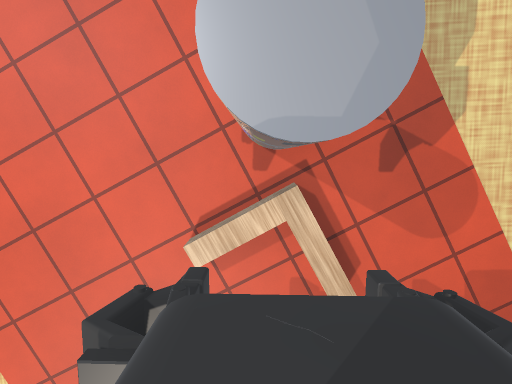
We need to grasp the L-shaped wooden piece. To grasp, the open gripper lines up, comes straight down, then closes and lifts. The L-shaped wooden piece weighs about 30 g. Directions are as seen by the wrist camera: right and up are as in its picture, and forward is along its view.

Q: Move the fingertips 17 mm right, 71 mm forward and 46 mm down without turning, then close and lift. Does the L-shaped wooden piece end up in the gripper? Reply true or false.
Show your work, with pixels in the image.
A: Open fingertips: (249, 320) and (352, 322)
Their height above the table: 10 mm
Way in: clear.
Between the pads: nothing. They close 8 mm to the side of it.
Answer: false
